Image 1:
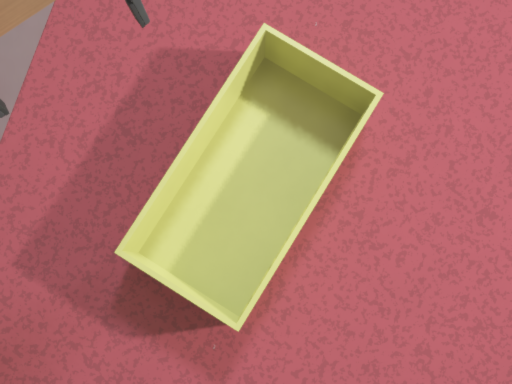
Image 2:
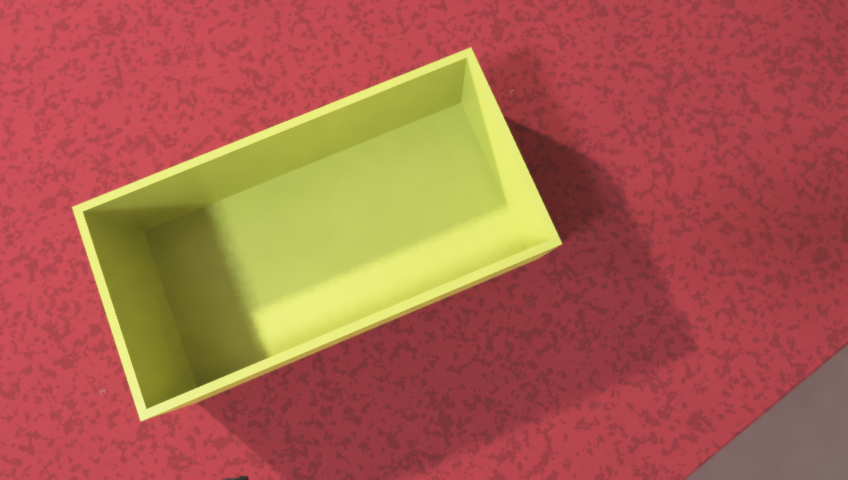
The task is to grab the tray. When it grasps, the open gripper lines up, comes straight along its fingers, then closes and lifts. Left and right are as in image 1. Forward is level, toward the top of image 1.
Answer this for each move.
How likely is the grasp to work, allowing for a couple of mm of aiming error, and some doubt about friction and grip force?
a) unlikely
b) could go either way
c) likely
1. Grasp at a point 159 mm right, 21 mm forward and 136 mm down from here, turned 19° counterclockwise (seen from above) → c
